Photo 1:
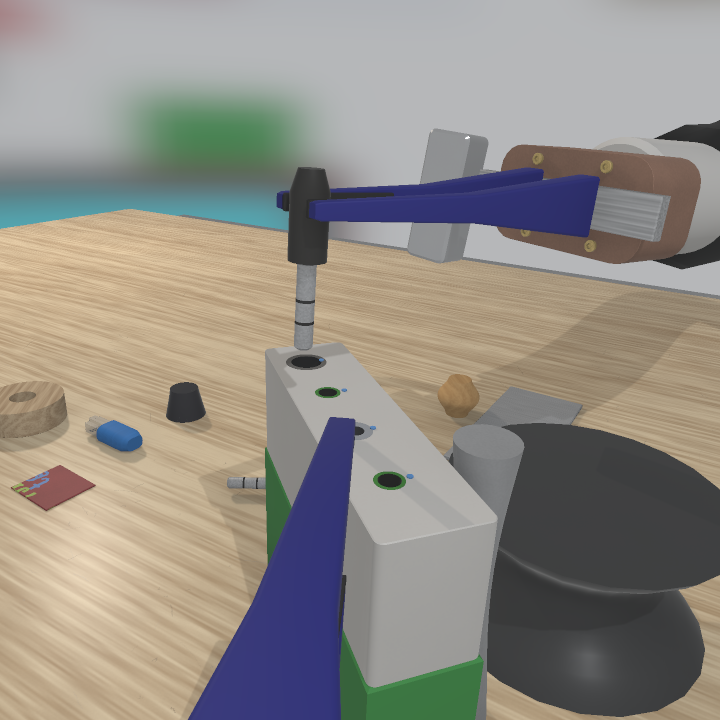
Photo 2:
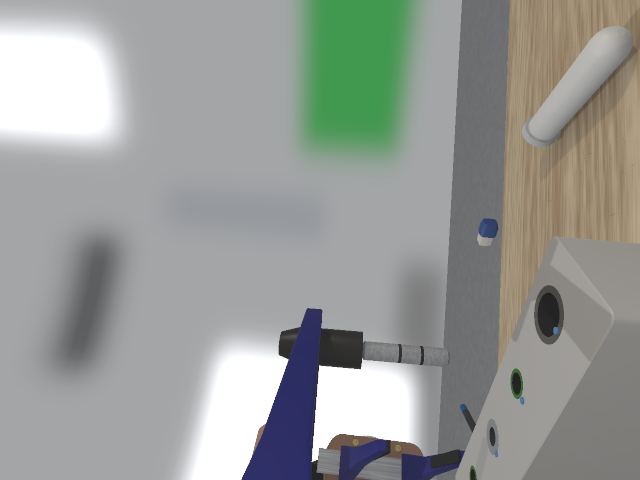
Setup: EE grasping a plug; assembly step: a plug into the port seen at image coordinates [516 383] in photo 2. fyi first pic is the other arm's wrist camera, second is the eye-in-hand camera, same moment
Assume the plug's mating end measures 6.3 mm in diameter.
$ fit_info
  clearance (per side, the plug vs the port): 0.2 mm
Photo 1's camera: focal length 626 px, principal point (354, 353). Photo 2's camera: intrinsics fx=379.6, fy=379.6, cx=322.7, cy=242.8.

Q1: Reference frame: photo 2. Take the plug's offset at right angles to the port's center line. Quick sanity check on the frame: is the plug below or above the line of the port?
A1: Above

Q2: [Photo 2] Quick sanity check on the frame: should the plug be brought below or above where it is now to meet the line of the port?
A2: Below

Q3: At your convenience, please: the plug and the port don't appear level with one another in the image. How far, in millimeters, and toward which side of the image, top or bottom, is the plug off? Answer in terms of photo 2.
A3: Toward the top, 5.6 mm

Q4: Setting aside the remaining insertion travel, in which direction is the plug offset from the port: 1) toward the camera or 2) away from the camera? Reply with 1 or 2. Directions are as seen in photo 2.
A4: 2

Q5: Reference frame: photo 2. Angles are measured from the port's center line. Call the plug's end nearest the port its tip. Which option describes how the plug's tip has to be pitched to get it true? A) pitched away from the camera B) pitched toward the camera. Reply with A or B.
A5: B

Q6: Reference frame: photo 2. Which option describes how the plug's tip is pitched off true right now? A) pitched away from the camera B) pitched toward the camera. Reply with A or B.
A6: A

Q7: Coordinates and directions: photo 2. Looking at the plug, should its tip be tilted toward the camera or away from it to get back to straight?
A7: toward

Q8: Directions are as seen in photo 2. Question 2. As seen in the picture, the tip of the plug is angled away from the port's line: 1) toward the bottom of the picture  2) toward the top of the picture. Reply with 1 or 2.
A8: 2
